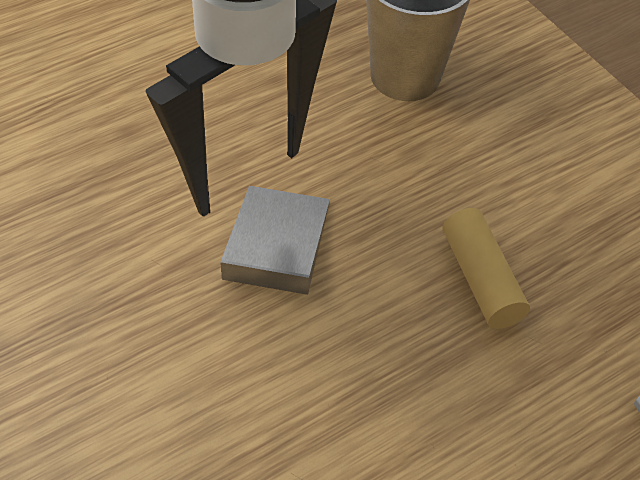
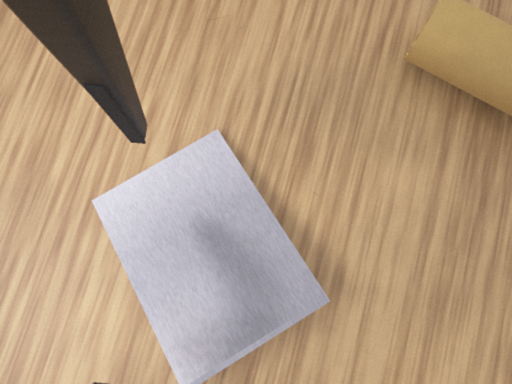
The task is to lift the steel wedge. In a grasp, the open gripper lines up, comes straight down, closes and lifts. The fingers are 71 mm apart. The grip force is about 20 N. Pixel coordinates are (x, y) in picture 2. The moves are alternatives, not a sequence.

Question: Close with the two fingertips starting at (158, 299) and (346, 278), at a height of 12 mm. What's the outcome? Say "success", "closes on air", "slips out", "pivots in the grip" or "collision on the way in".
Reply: collision on the way in

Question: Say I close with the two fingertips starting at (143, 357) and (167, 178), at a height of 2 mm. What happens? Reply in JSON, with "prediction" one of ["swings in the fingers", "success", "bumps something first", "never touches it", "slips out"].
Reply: {"prediction": "bumps something first"}
